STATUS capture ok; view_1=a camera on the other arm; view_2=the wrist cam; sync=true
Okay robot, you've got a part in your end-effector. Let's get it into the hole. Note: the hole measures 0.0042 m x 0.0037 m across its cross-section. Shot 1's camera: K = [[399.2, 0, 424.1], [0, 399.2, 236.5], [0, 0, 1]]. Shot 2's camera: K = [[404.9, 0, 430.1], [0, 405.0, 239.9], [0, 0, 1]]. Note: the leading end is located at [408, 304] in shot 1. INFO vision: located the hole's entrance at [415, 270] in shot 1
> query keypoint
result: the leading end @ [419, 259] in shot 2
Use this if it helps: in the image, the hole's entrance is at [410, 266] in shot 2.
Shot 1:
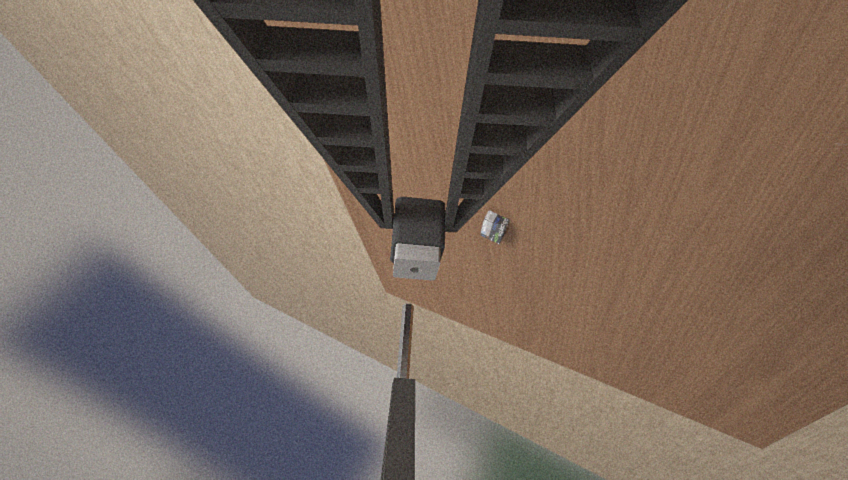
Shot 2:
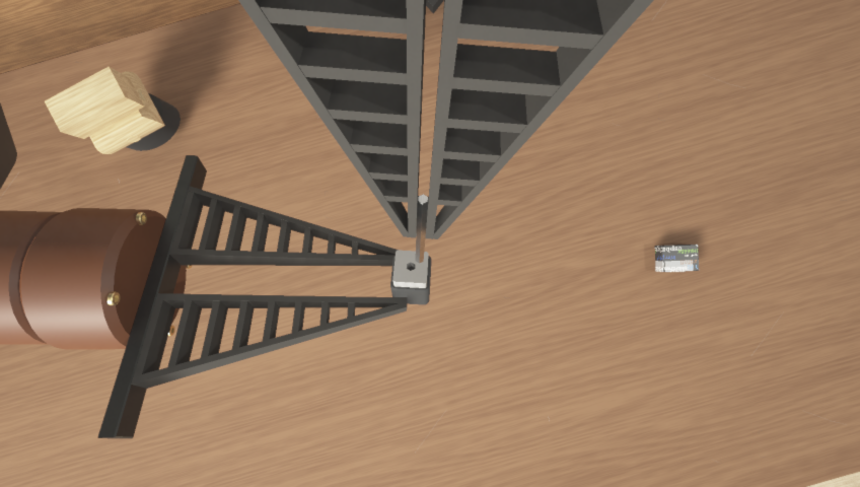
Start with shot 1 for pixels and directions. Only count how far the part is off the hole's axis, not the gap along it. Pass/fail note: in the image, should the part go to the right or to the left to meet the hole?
To the right
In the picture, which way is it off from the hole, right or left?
left
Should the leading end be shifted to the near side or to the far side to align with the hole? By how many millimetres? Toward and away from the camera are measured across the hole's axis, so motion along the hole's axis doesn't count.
near side, 4 mm
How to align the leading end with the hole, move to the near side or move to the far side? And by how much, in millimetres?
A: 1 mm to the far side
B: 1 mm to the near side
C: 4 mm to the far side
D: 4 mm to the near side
D
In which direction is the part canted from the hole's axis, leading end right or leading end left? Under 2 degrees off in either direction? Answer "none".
none
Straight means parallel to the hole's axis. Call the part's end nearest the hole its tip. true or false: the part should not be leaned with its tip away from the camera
false
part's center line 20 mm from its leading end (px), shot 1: [403, 367]
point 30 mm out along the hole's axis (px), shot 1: [410, 361]
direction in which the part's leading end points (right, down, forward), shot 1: [0.05, -0.87, 0.49]
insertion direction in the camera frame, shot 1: [0.04, -0.86, 0.52]
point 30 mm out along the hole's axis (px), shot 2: [408, 232]
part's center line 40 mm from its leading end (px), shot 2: [422, 206]
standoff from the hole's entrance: 11 mm
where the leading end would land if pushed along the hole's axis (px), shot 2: [419, 270]
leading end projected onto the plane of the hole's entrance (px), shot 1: [410, 274]
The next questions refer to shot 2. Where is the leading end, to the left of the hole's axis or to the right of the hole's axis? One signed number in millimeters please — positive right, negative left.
+4
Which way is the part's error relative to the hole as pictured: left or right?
Right
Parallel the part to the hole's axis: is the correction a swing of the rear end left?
yes
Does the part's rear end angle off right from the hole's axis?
yes
